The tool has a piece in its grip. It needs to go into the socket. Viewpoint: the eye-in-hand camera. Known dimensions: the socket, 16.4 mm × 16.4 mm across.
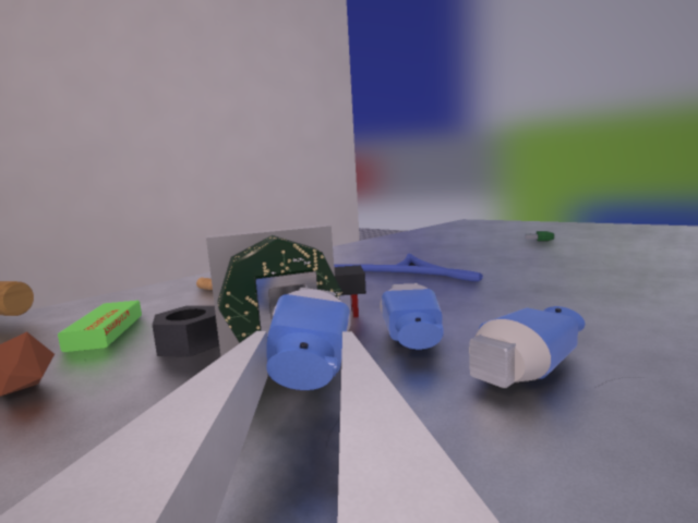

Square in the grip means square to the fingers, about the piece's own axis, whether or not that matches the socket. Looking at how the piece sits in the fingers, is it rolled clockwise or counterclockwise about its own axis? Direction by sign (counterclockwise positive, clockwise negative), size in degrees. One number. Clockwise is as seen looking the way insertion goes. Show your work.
Across its tip, its midline runs from (298, 303) to (331, 308)
Square in the fingers, that would run from (298, 305) to (331, 306)
So it's rolled about 8° clockwise
Answer: -8

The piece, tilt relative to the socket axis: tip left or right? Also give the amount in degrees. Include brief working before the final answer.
Tip at (315, 305)
50 mm back along its center line: (304, 351)
If it were straight, that would be at (352, 344)
The difference has a component of 46.0 px left
At about 2.91 px/mm, that's 46.0 / 2.91 = 15.8 mm
Its rear end leans asin(15.8 / 50) = 18° that way, so its tip points right
Answer: right, 18°

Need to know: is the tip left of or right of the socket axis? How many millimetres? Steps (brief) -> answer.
Tip at (315, 305), socket at (289, 304)
Gap along the axis ≈ 2.9 mm
Pushed straight in, it lands at (313, 304)
Its miss has a component of 24.4 px right
Scale that way ≈ 2.2 px/mm
Offset = 24.4 / 2.2 = 11.1 mm
Answer: right, 11.1 mm

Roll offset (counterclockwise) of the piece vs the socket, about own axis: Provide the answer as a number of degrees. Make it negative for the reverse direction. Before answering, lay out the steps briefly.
Across its tip, its midline runs from (298, 303) to (331, 308)
Matched to the socket, that would run from (298, 306) to (331, 304)
So it's rolled about 12° clockwise
Answer: -12

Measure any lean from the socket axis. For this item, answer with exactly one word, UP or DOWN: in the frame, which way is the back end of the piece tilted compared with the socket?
DOWN

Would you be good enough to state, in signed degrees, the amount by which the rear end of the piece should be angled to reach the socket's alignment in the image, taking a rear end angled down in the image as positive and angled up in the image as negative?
-2°
